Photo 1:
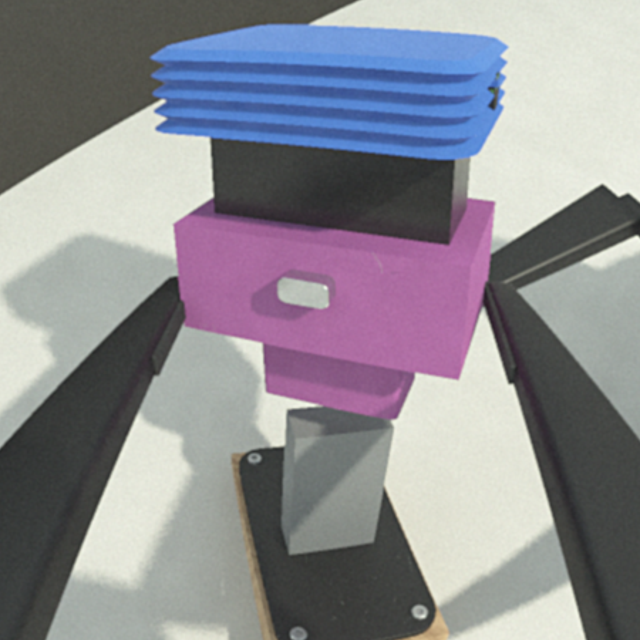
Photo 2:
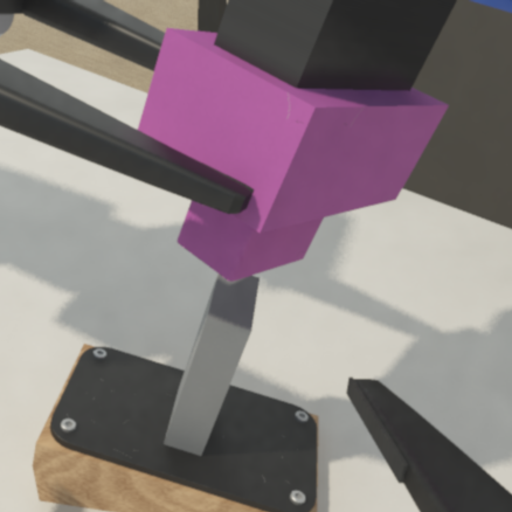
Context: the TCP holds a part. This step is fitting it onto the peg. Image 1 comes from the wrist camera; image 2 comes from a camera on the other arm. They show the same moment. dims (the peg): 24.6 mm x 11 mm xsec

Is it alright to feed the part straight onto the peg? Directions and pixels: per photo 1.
Not yet. Swing the part's back end 5° right and 2° closer to the camera, pivoting on its leading end. Roll it 34° counterclockwise, as seen from its back end. Shift the part 0.6 mm right and 2.4 mm farther from the camera. Then slide it straight on.
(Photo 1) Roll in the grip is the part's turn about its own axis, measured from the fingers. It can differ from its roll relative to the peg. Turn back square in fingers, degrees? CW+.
-17°
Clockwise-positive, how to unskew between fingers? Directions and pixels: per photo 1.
-17°
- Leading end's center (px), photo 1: (341, 385)
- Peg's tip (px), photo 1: (340, 418)
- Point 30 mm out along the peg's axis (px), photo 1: (351, 316)
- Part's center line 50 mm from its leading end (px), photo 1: (342, 178)
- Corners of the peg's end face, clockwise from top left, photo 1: (286, 408), (381, 399), (394, 427), (295, 438)
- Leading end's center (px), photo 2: (242, 250)
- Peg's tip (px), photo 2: (234, 296)
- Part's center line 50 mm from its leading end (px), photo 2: (335, 34)
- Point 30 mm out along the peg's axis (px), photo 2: (274, 188)
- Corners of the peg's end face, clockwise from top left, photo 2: (220, 265), (259, 277), (251, 331), (207, 317)
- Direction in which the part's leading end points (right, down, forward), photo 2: [-0.28, 0.77, 0.58]
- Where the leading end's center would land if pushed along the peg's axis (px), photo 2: (227, 291)
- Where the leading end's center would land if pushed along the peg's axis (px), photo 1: (336, 424)
